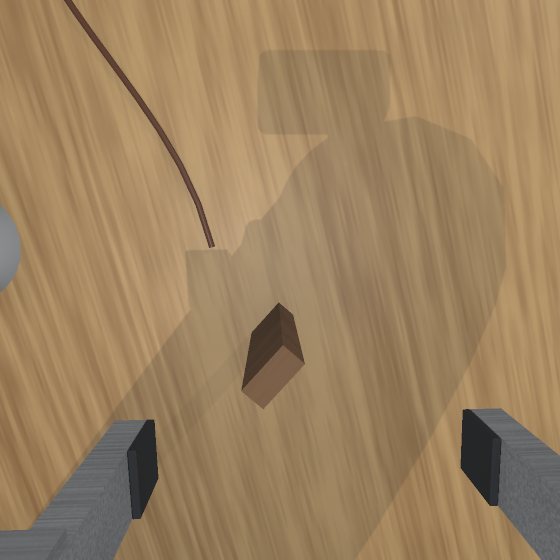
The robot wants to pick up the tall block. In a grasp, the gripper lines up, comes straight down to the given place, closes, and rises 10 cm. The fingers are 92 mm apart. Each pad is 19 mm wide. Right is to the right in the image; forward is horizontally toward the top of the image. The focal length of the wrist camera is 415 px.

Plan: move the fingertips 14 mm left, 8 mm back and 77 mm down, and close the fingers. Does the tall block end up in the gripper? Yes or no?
Yes

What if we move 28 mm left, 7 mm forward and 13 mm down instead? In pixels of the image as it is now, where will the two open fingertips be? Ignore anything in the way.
[80, 410] and [361, 401]

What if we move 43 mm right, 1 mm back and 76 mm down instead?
[288, 365] and [476, 359]

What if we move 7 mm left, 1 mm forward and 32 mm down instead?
[160, 399] and [403, 392]

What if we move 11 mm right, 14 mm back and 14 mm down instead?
[202, 462] and [471, 453]

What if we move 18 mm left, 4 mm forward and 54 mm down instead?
[149, 372] and [364, 366]

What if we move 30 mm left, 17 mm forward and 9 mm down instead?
[66, 383] and [358, 374]

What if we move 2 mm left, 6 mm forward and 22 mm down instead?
[166, 397] and [426, 389]

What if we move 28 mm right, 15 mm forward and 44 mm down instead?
[255, 353] and [482, 346]
